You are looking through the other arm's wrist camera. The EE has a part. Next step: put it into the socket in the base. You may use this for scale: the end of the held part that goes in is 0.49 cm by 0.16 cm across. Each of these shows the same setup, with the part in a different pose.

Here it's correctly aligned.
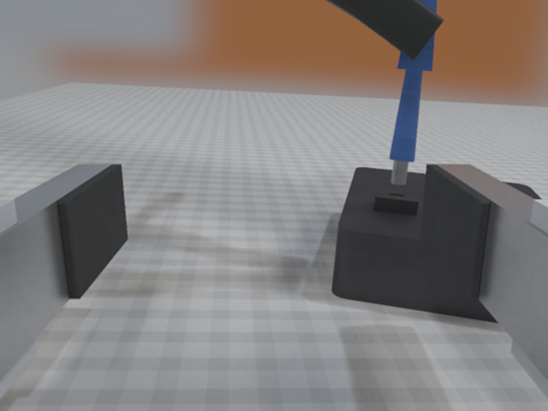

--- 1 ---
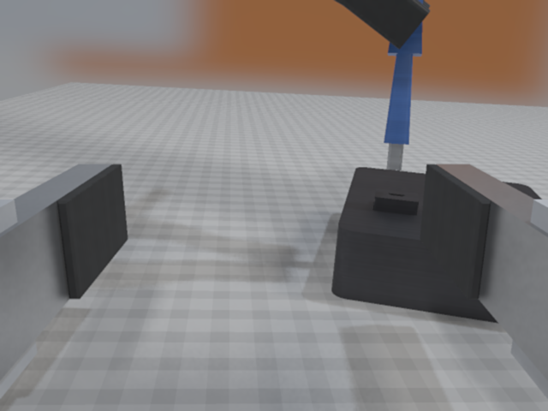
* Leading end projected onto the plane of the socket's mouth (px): [390, 194]

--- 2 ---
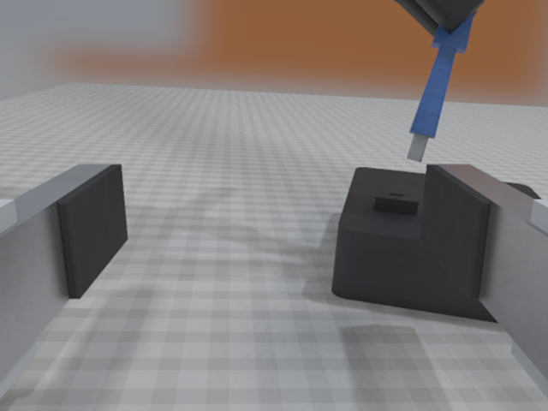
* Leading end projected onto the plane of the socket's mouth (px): [408, 196]
